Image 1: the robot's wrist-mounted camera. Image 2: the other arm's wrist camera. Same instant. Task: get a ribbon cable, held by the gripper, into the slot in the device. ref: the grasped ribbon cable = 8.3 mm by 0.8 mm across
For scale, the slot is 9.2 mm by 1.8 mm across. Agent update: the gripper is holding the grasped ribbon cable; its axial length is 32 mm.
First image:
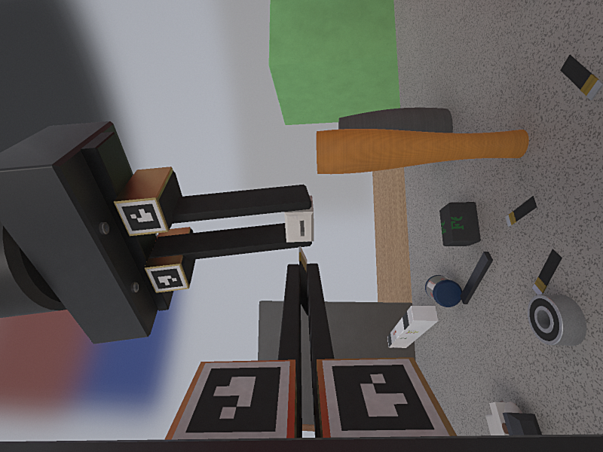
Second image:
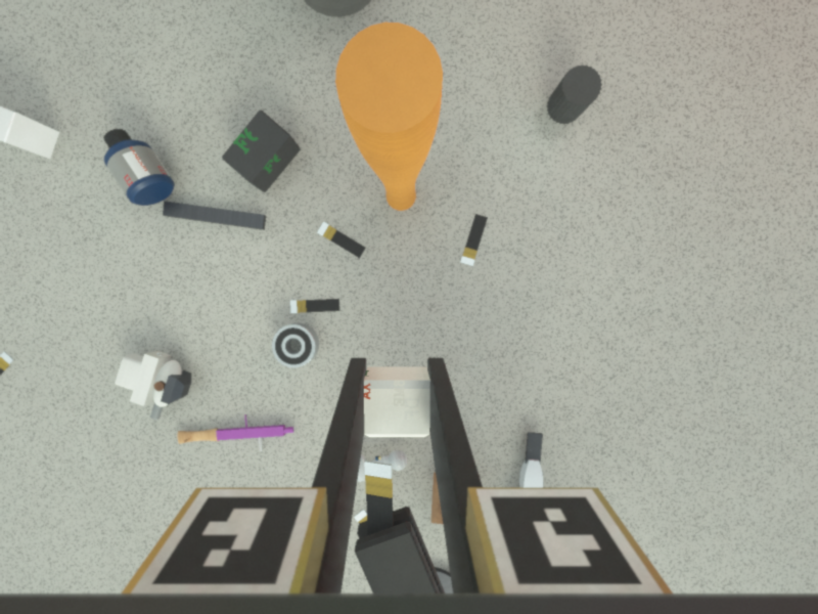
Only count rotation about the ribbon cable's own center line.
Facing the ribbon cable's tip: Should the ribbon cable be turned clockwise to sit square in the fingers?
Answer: no

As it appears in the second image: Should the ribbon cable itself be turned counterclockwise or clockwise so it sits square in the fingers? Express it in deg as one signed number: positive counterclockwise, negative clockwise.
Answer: 19
